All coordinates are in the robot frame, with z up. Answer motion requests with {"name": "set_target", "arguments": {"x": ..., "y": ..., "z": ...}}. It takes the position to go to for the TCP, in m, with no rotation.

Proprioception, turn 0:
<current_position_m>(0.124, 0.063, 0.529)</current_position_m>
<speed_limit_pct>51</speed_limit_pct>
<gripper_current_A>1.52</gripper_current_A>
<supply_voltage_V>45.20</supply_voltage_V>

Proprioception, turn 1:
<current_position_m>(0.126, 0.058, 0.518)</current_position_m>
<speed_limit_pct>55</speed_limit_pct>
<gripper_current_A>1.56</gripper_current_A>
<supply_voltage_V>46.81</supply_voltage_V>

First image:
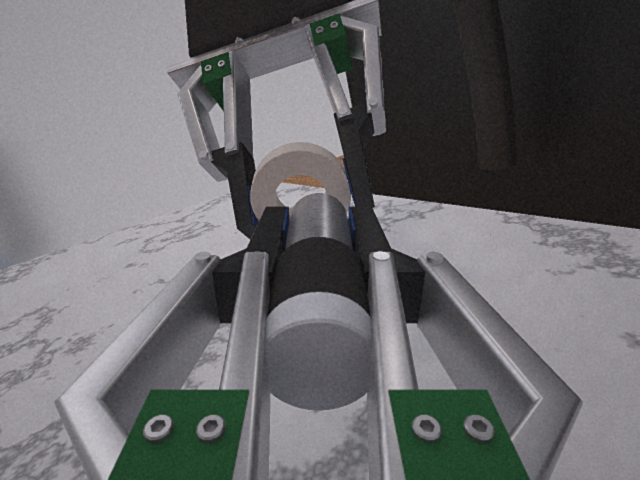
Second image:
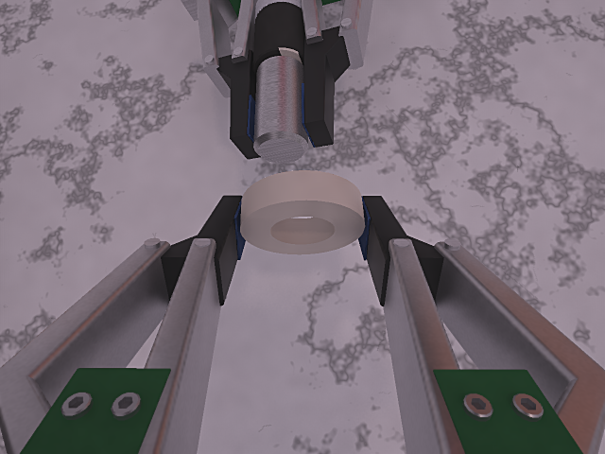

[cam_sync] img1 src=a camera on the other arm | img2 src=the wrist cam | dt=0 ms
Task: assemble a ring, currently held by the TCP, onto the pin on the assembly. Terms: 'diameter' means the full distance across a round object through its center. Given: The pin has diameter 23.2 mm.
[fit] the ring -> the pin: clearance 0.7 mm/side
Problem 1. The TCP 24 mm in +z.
{"name": "set_target", "arguments": {"x": 0.126, "y": 0.058, "z": 0.542}}
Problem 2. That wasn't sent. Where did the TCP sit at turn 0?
(0.124, 0.063, 0.529)
